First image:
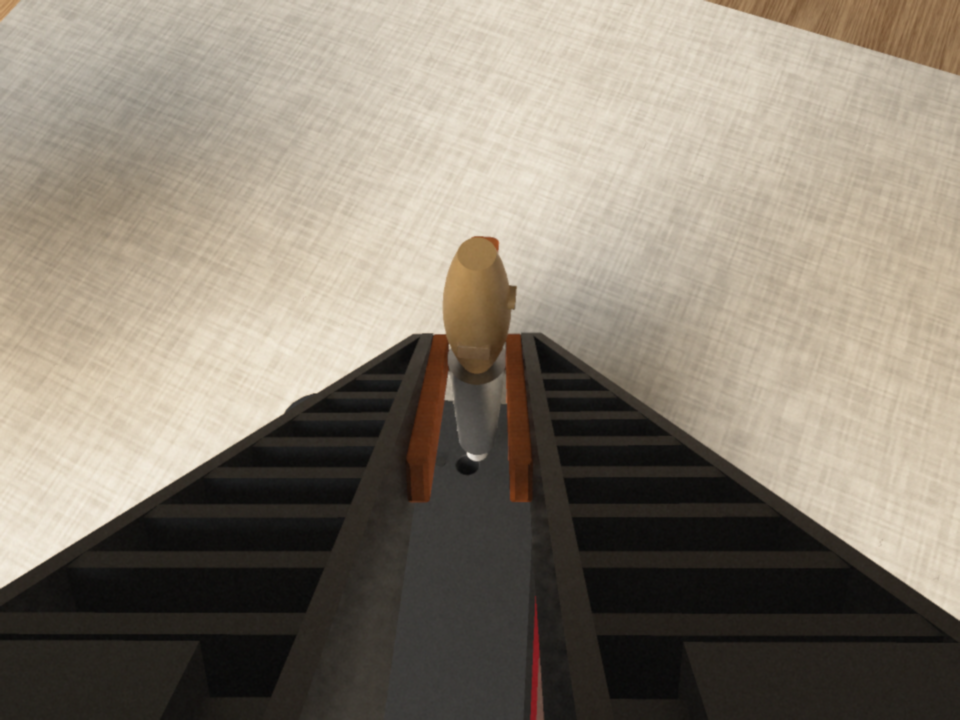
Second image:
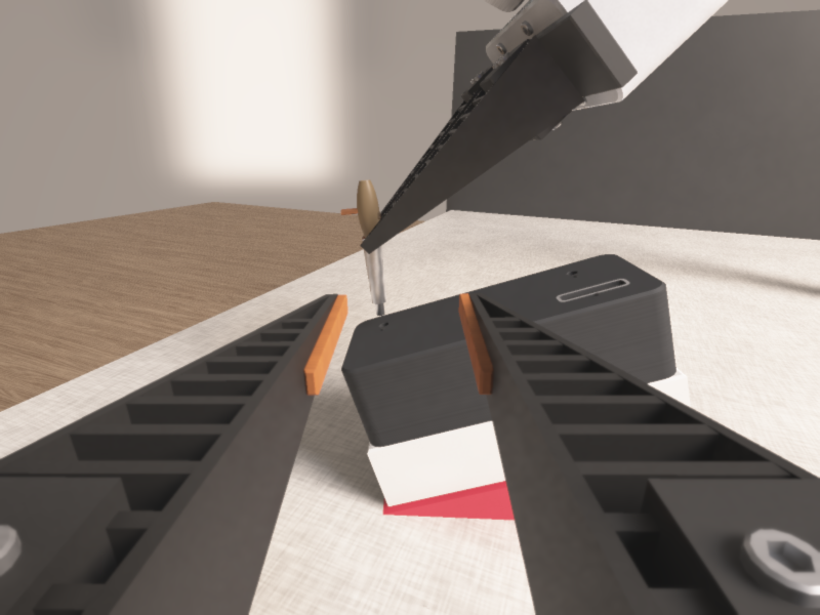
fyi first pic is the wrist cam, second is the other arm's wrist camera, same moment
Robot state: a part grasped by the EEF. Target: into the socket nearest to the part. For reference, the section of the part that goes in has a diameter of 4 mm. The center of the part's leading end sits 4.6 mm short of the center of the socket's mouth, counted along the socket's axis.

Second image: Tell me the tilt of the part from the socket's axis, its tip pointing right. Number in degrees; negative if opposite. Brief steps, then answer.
Tip at (380, 314)
50 mm back along its center line: (367, 201)
If it were straight, that would be at (343, 207)
The difference has a component of 24.2 px right
At about 2.4 px/mm, that's 24.2 / 2.4 = 10.1 mm
Its rear end leans asin(10.1 / 50) = 12° that way, so its tip points left
Answer: -12
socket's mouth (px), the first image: (467, 464)
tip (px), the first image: (477, 451)
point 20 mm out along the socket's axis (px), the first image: (464, 398)
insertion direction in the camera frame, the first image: [0.01, 0.67, 0.75]
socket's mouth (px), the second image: (383, 324)
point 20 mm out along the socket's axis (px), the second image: (369, 284)
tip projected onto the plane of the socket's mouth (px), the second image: (383, 323)
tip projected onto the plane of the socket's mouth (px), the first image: (477, 464)
